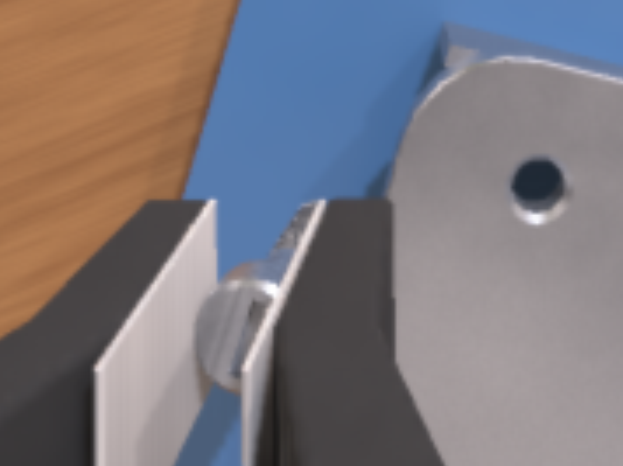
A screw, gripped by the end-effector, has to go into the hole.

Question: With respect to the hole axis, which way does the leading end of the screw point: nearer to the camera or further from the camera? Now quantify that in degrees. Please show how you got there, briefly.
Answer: Leading end at [316, 224]
30 mm back along its center line: [249, 334]
If it were straight, that would be at [305, 347]
The difference has a component of 21.4 px nearer to the camera
At about 9.88 px/mm, that's 21.4 / 9.88 = 2.2 mm
Its back end leans asin(2.2 / 30) = 4° that way, so its leading end points further from the camera
Answer: Further, 4°

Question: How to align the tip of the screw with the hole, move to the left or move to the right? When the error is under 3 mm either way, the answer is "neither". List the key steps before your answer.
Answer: Leading end at [316, 224], hole at [539, 188]
Gap along the axis ≈ 5.9 mm
Pushed straight in, it lands at [318, 205]
Its miss has a component of 221.9 px to the left
Scale that way ≈ 7.61 px/mm
Offset = 221.9 / 7.61 = 29.2 mm
Answer: Right

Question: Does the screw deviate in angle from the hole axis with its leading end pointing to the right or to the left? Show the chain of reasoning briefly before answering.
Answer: Leading end at [316, 224]
30 mm back along its center line: [249, 334]
If it were straight, that would be at [305, 347]
The difference has a component of 54.5 px to the left
At about 10.17 px/mm, that's 54.5 / 10.17 = 5.4 mm
Its back end leans asin(5.4 / 30) = 10° that way, so its leading end points to the right
Answer: Right
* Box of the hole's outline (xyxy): [512, 161, 566, 216]
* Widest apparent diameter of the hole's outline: 56 px
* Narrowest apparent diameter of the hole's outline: 52 px
